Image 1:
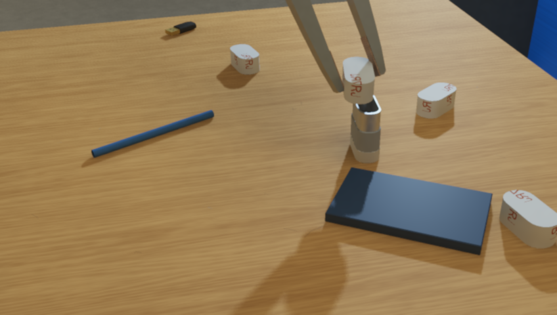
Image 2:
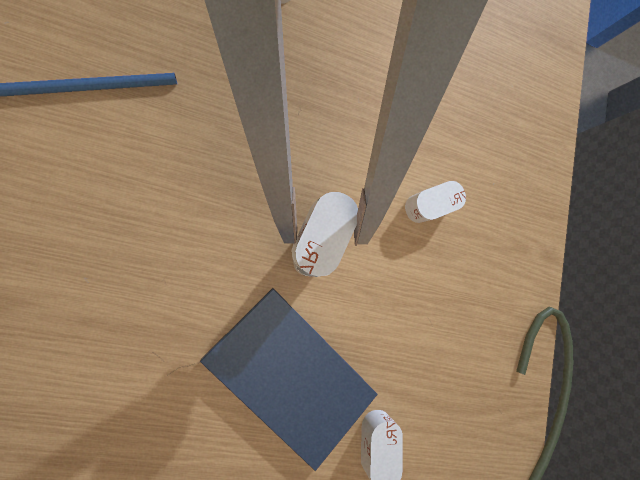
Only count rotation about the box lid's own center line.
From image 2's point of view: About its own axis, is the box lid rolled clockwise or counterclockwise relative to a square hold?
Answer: clockwise
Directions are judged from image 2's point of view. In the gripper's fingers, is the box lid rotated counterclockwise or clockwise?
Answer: clockwise
